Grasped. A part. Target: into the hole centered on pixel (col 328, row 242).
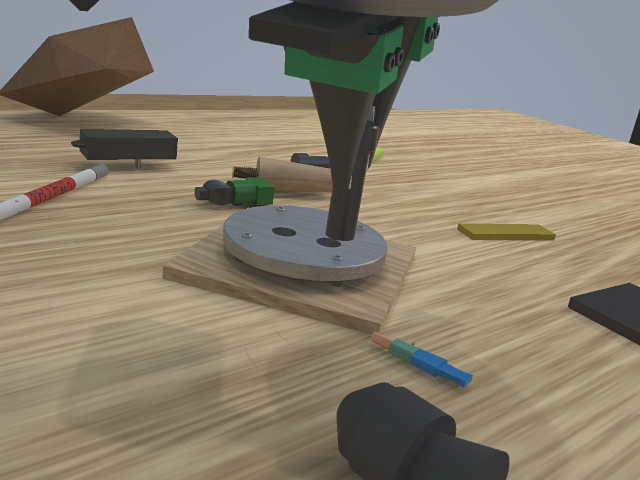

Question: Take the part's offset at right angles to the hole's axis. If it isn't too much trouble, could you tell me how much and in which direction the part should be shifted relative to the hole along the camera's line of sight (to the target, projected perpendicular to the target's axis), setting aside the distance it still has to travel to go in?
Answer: 48.1 mm away from the camera

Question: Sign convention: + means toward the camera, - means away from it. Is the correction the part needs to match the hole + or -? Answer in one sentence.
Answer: The correction is -.

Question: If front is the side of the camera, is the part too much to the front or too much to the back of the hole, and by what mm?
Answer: Too much to the front, 48.1 mm.

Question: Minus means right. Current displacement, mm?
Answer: -4.1 mm
